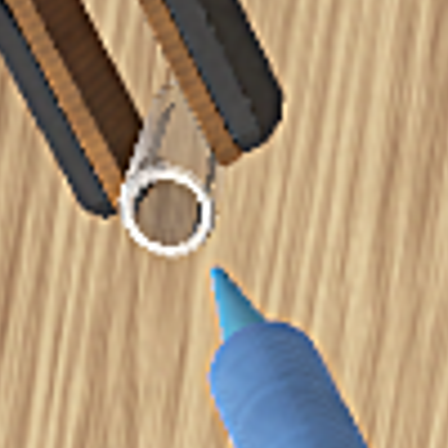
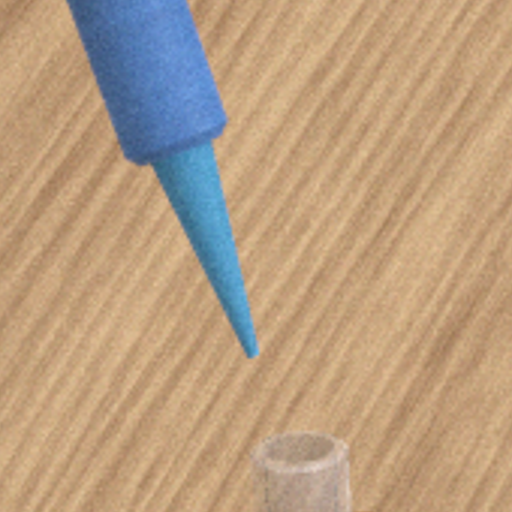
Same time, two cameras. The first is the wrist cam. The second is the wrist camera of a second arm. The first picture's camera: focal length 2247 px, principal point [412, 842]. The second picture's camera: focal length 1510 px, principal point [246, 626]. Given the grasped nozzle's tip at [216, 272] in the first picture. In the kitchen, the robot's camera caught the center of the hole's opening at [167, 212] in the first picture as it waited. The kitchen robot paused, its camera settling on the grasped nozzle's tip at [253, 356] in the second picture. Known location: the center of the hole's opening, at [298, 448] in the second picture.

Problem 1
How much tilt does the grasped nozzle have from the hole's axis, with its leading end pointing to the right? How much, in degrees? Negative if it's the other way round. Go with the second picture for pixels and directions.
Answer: 15
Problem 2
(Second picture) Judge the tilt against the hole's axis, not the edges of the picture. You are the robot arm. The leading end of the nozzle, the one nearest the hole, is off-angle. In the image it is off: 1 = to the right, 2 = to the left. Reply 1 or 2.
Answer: 1
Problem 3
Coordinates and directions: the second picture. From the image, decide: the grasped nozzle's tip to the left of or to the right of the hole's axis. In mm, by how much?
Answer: 4 mm left
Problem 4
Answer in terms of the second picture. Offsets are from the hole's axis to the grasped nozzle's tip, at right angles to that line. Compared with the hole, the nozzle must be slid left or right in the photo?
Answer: Right
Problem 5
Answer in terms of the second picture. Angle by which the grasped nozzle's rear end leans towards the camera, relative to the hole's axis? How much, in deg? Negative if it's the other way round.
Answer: -9
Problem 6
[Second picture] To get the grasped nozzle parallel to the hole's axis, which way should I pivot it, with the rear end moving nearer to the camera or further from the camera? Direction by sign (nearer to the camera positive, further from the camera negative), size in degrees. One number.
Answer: 9
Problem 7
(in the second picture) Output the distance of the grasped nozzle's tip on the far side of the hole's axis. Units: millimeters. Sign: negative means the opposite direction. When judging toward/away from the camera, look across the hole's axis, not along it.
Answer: 5
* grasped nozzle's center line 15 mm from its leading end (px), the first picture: [251, 345]
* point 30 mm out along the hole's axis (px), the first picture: [123, 362]
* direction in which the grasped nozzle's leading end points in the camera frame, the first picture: [-0.27, -0.61, 0.75]
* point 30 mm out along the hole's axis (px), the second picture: [276, 117]
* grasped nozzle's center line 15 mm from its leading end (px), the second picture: [197, 199]
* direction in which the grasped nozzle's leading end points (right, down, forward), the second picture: [0.34, 0.88, 0.34]
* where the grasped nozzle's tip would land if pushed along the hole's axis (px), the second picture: [259, 432]
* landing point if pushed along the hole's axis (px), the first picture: [225, 236]
